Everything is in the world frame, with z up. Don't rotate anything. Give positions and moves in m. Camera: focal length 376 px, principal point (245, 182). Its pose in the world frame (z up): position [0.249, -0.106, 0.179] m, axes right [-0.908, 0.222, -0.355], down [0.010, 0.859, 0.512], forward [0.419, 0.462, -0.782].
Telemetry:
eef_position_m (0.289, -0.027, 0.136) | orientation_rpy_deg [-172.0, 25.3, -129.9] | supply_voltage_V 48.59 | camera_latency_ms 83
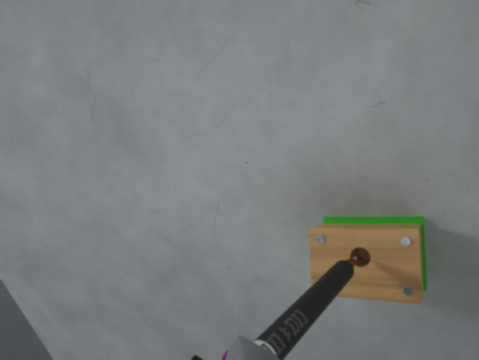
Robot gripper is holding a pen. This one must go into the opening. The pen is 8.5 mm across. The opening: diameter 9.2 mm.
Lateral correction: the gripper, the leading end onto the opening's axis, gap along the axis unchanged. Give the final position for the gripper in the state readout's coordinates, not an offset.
(0.288, -0.026, 0.136)
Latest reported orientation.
[-172.0, 25.3, -129.9]
